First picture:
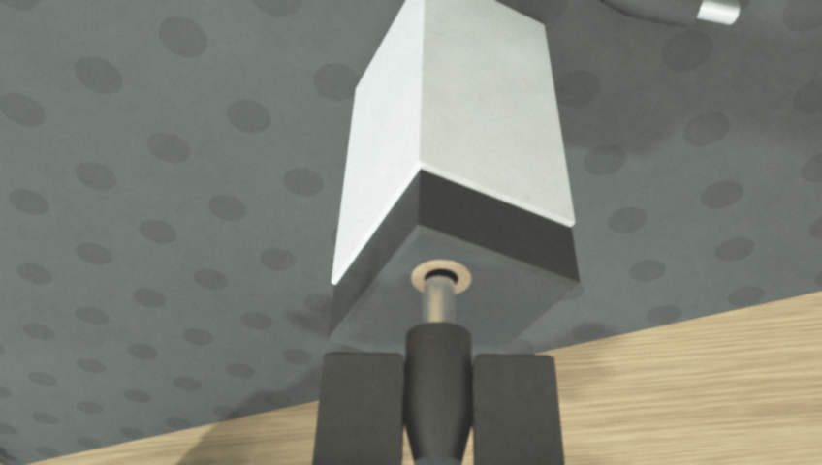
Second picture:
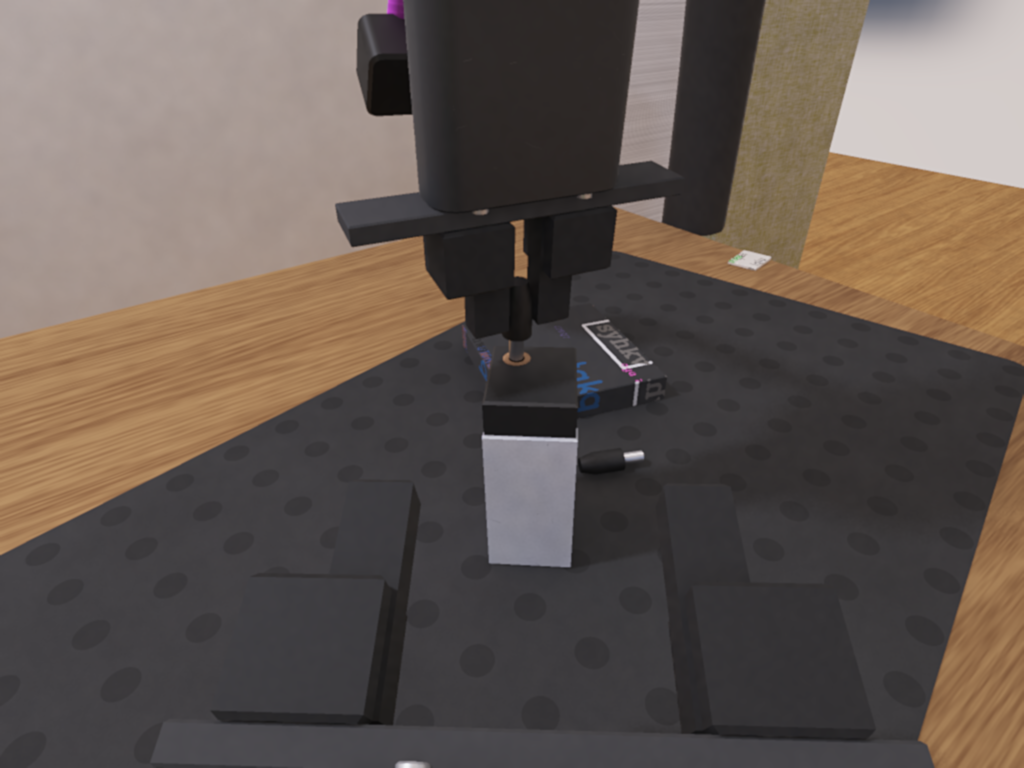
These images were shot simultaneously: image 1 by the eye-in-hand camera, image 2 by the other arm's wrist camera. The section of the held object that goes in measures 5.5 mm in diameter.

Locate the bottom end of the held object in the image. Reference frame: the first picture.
(439, 281)
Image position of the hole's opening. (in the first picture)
(441, 278)
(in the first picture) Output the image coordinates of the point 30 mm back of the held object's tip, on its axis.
(437, 451)
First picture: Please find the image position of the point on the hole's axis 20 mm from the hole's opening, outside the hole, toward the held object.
(440, 381)
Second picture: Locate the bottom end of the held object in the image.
(516, 358)
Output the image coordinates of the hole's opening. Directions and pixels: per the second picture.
(516, 358)
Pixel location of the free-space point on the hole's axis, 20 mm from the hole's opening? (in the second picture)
(515, 309)
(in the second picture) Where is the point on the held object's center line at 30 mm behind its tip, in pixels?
(517, 286)
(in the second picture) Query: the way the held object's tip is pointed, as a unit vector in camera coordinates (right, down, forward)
[-0.02, 0.79, 0.61]
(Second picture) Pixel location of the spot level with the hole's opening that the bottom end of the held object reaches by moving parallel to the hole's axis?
(516, 359)
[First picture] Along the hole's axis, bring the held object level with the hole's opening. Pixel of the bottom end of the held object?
(439, 280)
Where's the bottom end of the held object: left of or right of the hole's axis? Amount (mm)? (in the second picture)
0 mm
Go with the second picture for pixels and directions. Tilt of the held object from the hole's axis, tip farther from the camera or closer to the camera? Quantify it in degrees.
Farther, 4.1°
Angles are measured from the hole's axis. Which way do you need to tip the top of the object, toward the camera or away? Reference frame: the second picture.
away
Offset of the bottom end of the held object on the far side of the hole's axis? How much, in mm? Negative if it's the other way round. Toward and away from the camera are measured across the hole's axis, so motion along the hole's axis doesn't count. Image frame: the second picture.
-1
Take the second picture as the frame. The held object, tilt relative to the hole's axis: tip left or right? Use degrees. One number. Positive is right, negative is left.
-1.8
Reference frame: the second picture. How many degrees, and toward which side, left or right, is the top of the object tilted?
1.8 degrees, right
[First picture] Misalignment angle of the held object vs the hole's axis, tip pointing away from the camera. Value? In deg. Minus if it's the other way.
-4.4
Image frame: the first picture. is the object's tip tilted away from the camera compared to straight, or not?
no
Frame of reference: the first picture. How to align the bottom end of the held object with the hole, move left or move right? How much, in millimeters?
0 mm
